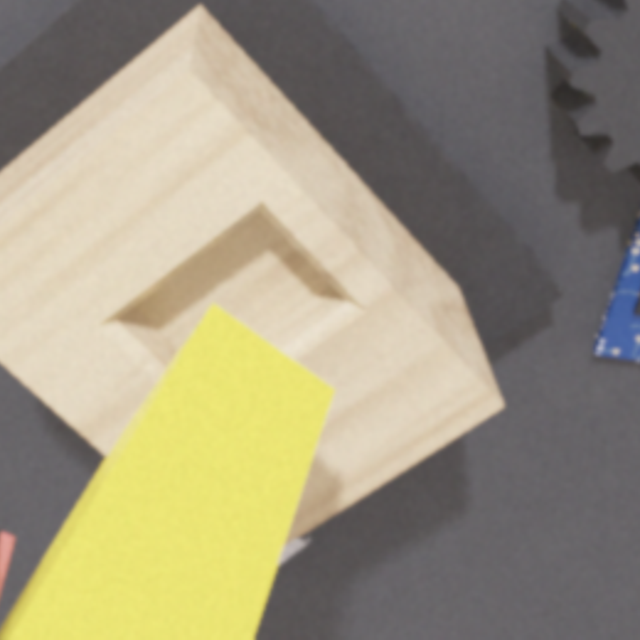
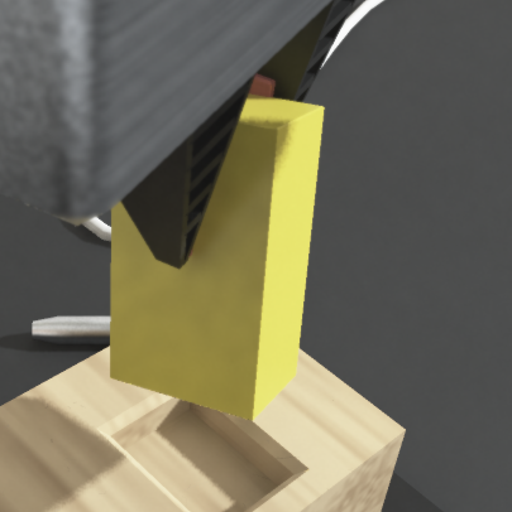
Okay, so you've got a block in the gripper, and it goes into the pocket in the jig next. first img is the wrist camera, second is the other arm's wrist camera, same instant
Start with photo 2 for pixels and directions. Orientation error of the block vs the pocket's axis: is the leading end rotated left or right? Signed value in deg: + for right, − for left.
+1
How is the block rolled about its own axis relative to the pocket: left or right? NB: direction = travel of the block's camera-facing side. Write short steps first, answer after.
Across its leading end, its midline runs from [137, 358] to [275, 397]
Matched to the pocket, that would run from [153, 349] to [259, 408]
So it's rolled about 20° right
Answer: right
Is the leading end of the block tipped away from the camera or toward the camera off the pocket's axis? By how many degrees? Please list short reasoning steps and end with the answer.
If it were straight, the block would be seen about 44° from end-on
It's seen about 62° from end-on
Its back end leans 62 - 44 = 18° away from the camera, so its leading end points toward the camera
Answer: toward, 18°
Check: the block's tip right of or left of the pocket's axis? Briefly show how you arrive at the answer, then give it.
Leading end at [204, 377], pocket at [202, 448]
Gap along the axis ≈ 20.1 mm
Pushed straight in, it lands at [198, 446]
Its miss has a component of 3.6 px left
Scale that way ≈ 4.99 px/mm
Offset = 3.6 / 4.99 = 0.7 mm
Answer: left
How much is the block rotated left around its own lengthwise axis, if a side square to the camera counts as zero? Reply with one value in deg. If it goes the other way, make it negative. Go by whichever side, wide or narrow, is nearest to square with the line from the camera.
+26
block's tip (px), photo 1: [224, 409]
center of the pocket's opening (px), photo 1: [230, 318]
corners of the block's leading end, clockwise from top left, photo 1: [213, 301], [335, 388], [234, 509], [125, 428]
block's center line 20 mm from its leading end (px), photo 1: [170, 519]
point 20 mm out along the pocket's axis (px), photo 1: [228, 405]
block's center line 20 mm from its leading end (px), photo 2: [210, 278]
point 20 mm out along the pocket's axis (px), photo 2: [208, 380]
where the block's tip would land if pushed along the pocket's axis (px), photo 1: [226, 322]
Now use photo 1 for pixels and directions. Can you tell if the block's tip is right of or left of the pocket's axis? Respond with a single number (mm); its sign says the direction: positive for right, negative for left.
-0.6
